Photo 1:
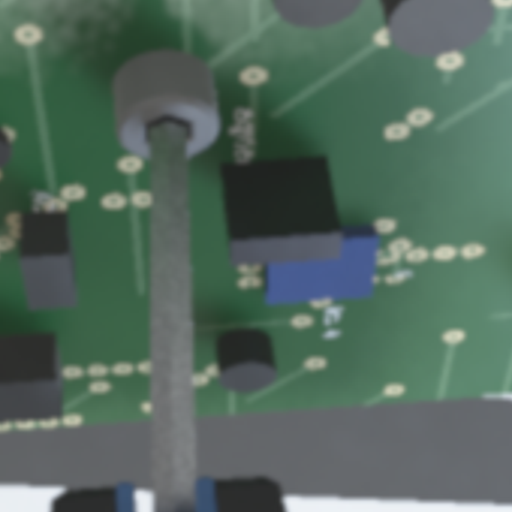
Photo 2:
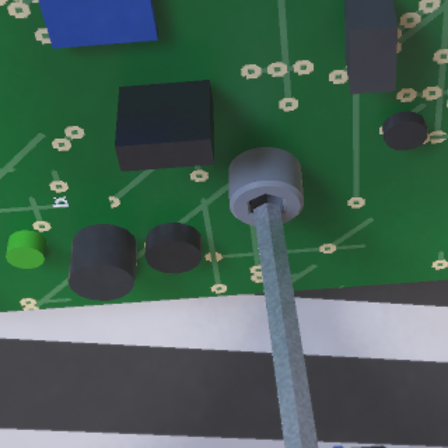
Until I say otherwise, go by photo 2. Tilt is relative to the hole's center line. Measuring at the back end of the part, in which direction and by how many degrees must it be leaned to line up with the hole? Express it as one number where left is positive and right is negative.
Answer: +4°
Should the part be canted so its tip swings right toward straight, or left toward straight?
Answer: Right
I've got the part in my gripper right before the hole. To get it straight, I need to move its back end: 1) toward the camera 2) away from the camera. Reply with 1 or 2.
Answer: 2
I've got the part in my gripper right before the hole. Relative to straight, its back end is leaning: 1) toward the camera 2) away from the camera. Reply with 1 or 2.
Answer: 1
